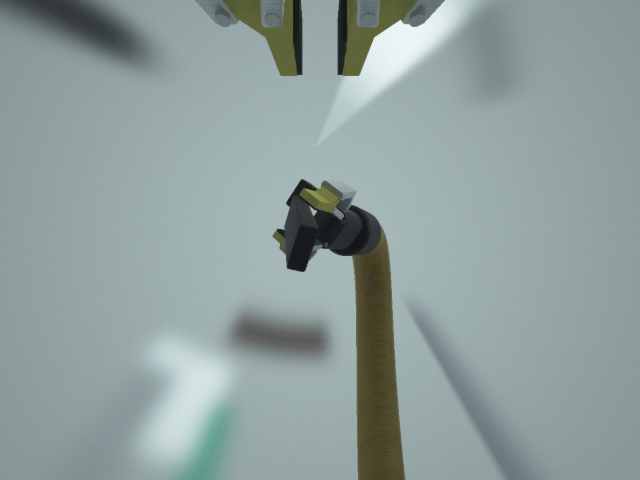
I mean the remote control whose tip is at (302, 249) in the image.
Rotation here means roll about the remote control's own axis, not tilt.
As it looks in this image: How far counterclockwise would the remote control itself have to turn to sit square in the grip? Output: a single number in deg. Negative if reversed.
-16
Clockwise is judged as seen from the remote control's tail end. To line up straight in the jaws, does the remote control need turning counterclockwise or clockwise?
counterclockwise
